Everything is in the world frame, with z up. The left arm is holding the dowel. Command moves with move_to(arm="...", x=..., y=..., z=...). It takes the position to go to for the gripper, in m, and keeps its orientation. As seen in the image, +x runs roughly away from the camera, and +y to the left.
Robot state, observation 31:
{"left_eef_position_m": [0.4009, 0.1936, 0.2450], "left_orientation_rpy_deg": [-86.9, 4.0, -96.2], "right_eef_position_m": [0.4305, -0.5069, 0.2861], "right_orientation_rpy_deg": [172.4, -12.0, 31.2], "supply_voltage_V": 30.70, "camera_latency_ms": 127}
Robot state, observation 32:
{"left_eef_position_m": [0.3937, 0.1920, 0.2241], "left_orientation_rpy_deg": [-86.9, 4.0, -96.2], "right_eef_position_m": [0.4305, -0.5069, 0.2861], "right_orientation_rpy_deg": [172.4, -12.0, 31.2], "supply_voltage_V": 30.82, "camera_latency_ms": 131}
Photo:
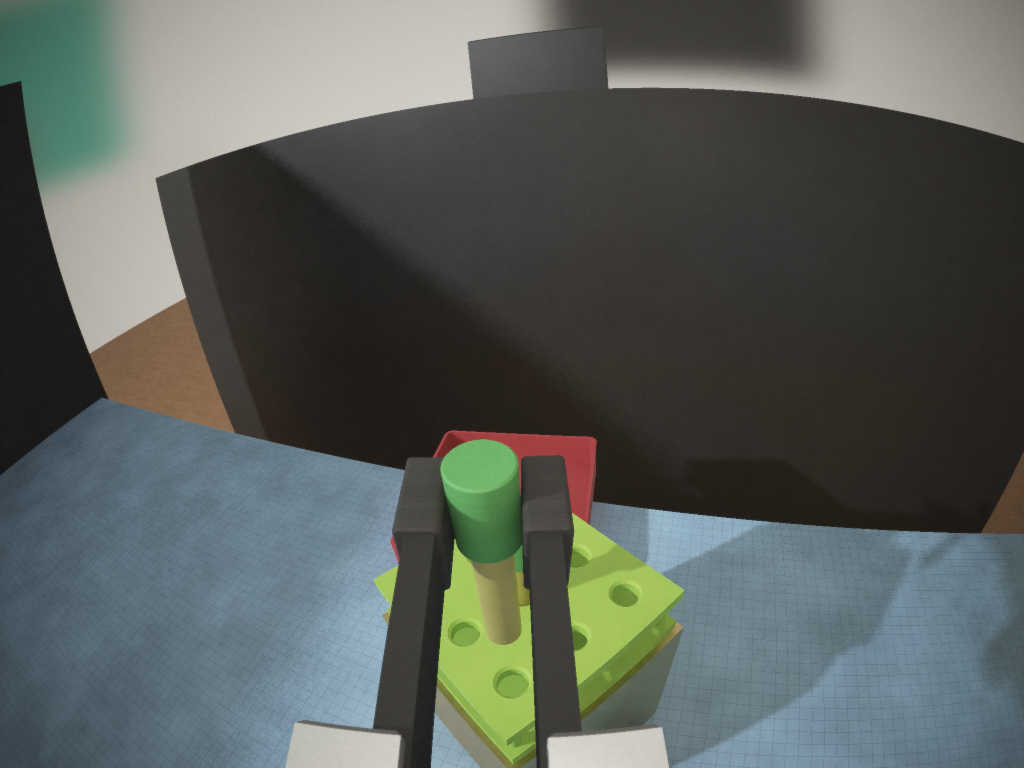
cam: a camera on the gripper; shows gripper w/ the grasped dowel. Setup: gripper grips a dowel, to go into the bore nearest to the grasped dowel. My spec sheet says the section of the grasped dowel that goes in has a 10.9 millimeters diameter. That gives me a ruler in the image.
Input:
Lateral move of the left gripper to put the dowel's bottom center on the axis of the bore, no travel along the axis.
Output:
move_to(arm="left", x=0.3946, y=0.1925, z=0.2241)
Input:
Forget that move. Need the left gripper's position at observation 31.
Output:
[0.4009, 0.1936, 0.2450]
